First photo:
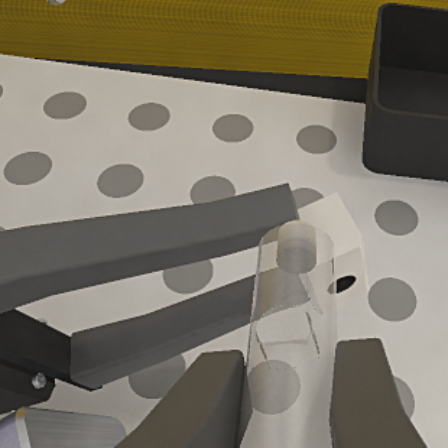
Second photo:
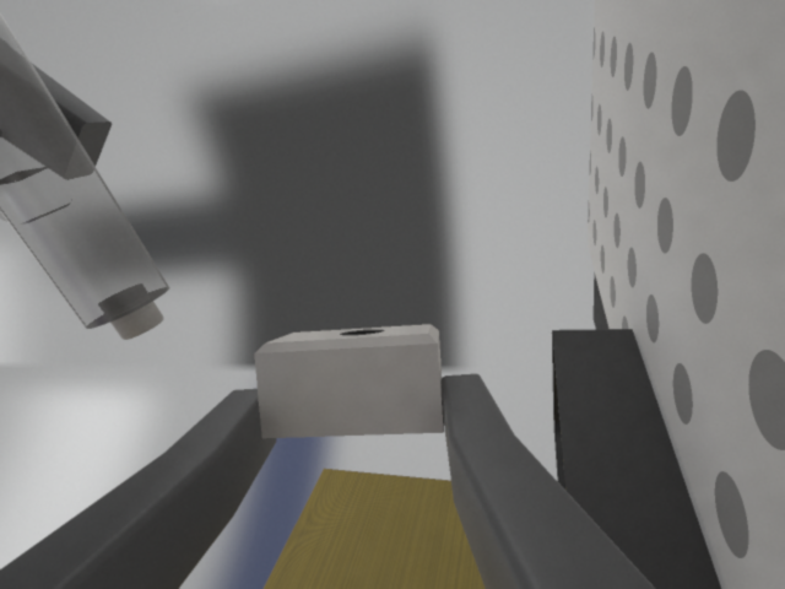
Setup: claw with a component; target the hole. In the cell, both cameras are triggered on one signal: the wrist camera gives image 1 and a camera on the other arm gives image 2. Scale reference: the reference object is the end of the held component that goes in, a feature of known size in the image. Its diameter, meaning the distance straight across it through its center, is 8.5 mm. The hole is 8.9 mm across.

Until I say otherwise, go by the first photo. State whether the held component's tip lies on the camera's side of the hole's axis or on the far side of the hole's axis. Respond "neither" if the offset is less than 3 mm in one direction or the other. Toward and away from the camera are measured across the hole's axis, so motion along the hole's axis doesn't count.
Camera's side
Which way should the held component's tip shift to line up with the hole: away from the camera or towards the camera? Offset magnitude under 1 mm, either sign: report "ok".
Away
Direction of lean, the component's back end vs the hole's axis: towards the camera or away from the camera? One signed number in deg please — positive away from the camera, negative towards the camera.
-17
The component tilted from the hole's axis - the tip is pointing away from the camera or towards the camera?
Away
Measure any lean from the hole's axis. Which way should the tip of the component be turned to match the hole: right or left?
Left
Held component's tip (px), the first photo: (297, 233)
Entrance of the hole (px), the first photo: (341, 284)
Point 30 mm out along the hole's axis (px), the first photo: (387, 372)
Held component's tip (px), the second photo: (144, 328)
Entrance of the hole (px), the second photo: (362, 332)
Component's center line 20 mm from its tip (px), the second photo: (84, 239)
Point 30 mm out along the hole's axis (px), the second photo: (351, 189)
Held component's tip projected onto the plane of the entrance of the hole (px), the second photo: (146, 349)
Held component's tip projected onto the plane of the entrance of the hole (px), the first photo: (290, 219)
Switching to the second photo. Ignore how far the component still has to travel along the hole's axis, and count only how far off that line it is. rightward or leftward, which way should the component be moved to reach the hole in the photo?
rightward
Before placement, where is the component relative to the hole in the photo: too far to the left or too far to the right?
It's too far to the left.
